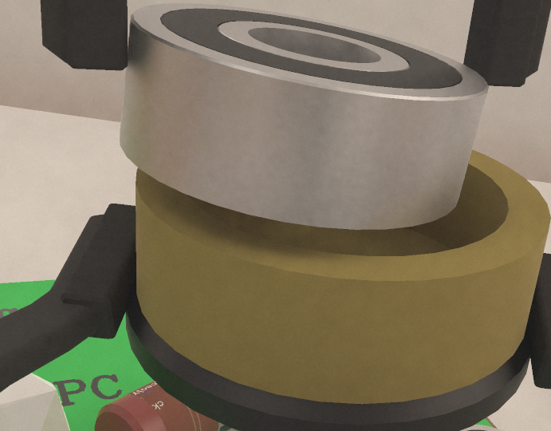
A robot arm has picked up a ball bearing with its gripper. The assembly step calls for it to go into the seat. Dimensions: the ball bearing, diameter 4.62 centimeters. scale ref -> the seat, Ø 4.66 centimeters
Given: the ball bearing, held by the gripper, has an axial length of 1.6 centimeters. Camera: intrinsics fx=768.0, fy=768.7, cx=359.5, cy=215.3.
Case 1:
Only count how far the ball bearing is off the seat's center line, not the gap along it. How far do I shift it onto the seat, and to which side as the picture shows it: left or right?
8 mm to the right
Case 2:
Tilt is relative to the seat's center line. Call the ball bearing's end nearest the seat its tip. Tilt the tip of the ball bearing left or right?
Right
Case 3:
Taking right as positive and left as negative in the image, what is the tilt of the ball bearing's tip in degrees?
-5°
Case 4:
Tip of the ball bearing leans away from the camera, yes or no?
No
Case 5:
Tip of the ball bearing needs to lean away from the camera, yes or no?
Yes
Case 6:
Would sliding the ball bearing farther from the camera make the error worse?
No
